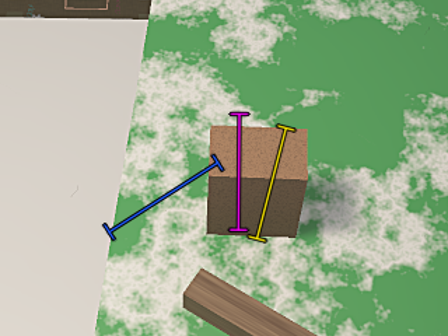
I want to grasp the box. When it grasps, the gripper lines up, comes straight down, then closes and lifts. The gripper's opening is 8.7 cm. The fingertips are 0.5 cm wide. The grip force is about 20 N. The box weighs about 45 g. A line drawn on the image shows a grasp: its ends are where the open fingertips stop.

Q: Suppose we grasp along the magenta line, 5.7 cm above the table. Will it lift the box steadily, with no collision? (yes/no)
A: yes
